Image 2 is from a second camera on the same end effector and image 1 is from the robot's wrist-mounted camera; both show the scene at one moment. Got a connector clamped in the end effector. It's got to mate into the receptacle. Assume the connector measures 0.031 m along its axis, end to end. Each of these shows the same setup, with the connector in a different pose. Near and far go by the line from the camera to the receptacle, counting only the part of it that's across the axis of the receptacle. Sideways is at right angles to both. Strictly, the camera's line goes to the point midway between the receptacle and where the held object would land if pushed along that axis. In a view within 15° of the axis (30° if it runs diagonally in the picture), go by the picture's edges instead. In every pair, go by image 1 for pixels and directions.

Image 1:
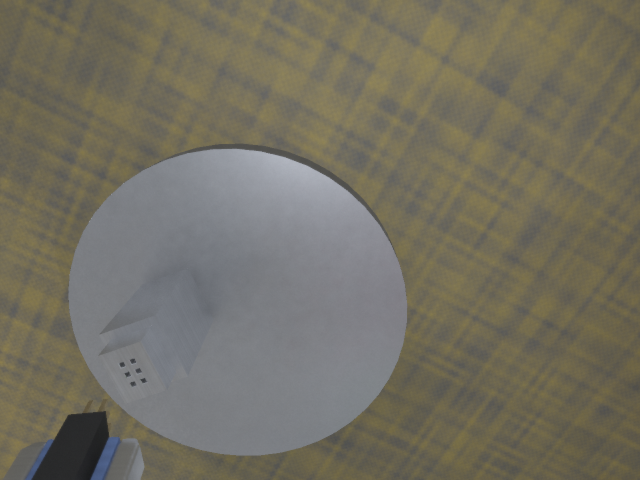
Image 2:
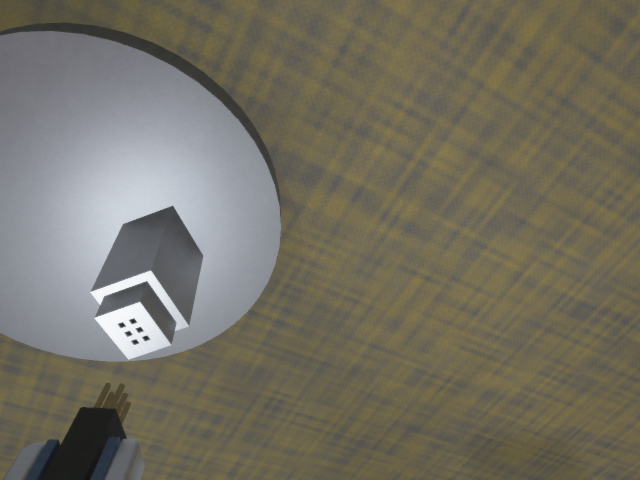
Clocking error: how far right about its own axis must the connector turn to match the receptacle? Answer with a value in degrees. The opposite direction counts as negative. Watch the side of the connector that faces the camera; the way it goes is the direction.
-20
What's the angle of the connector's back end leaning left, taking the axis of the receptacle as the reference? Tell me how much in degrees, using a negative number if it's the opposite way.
-5
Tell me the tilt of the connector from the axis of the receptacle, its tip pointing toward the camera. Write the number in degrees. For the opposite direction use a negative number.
-7
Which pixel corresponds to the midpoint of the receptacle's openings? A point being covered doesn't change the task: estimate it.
[132, 373]
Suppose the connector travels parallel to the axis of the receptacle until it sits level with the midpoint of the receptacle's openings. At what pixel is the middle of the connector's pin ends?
[130, 368]

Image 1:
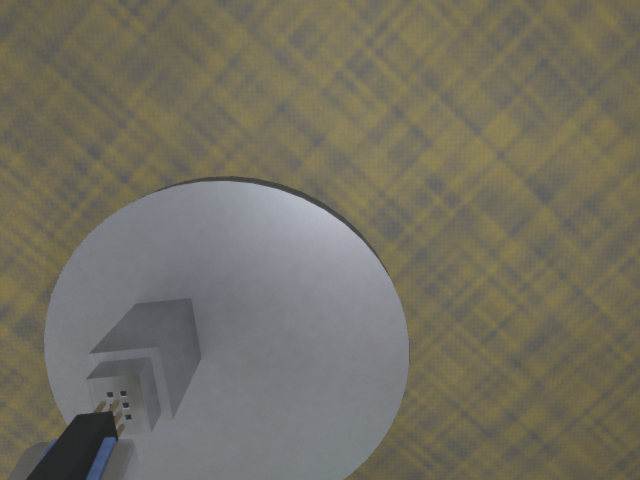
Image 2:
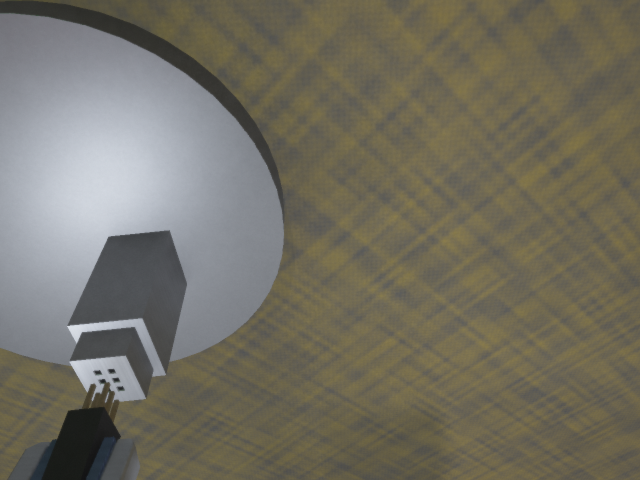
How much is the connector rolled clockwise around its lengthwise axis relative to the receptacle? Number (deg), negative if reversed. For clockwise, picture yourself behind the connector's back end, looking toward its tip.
0
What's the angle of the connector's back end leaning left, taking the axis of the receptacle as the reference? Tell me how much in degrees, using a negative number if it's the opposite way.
0
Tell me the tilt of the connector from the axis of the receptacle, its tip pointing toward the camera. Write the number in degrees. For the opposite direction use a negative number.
0
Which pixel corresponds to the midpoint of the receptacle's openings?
[118, 406]
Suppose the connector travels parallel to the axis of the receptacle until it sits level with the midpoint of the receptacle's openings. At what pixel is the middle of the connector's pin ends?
[118, 406]

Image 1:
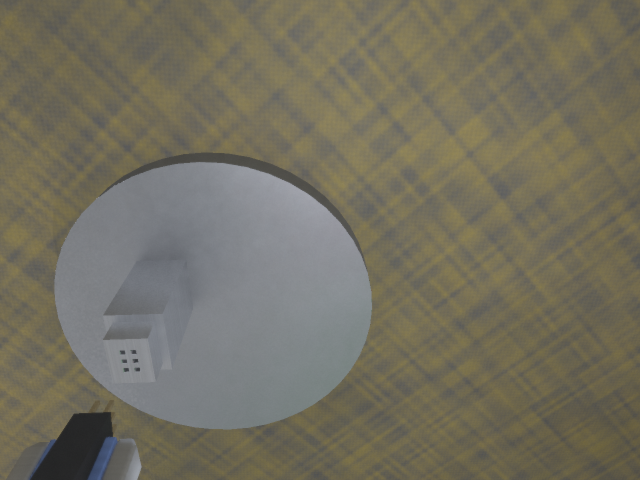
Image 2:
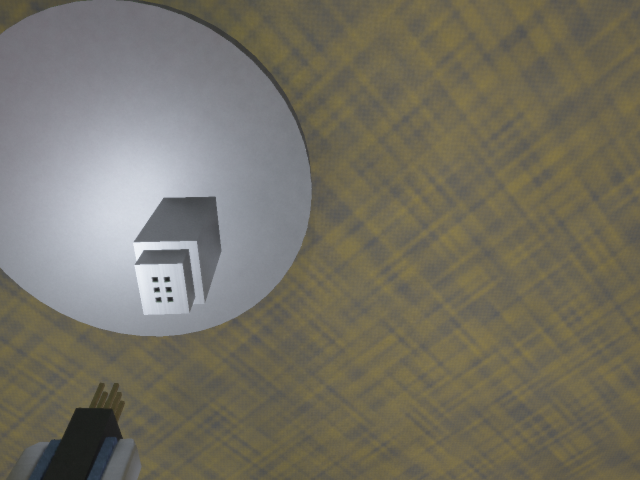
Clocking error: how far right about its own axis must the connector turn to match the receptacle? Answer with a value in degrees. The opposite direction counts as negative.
-2
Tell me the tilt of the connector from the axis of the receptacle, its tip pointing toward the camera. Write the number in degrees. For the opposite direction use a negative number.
-11
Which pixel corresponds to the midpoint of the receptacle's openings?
[129, 361]
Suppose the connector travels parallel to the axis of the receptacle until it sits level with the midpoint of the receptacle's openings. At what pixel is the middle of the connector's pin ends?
[142, 335]

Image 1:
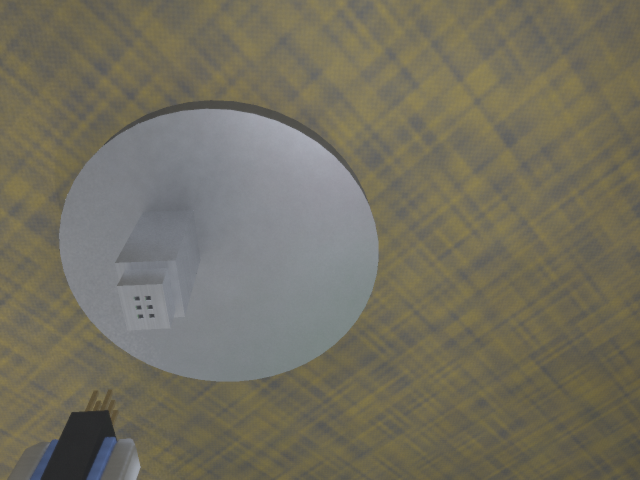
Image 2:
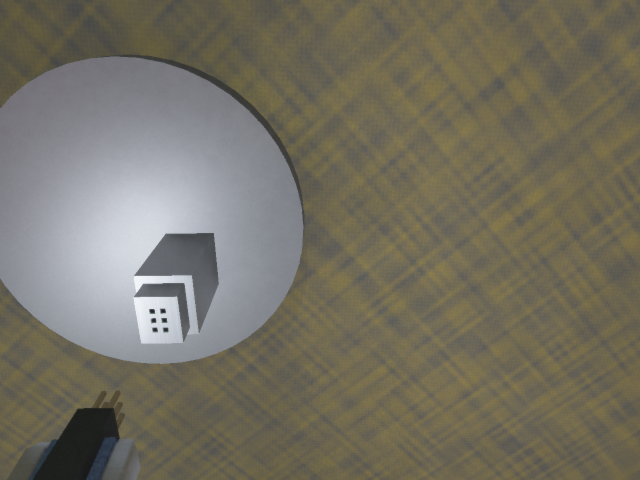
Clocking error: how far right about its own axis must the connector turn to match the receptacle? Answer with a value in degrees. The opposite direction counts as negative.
0
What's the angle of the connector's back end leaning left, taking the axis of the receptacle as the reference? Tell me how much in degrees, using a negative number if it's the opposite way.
0
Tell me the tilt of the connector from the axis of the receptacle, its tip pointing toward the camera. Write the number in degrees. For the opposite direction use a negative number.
0
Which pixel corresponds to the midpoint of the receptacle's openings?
[144, 307]
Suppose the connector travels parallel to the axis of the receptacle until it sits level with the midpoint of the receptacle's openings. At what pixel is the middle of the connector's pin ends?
[143, 307]
